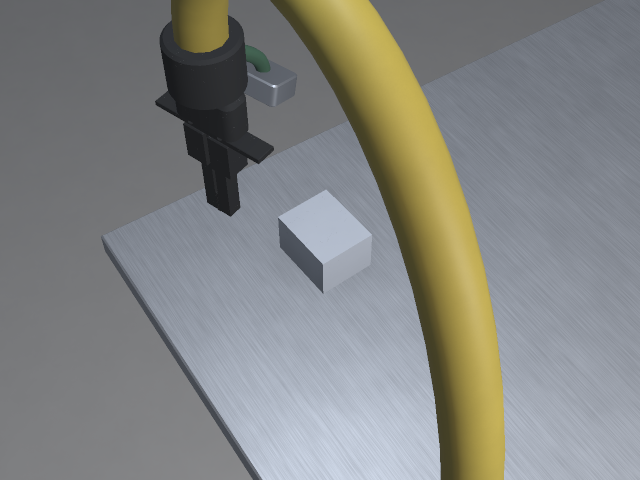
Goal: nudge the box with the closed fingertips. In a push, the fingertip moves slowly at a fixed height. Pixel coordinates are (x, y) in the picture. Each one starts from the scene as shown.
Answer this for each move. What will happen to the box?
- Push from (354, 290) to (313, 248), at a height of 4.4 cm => It slides, and turns clockwise by about 30° (seen from above).
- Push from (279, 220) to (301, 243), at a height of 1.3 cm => It slides, and turns counterclockwise by about 20° (seen from above).
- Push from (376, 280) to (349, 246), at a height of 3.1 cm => It slides, and turns counterclockwise by about 15° (seen from above).
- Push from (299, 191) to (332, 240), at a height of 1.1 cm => It slides, and turns clockwise by about 30° (seen from above).
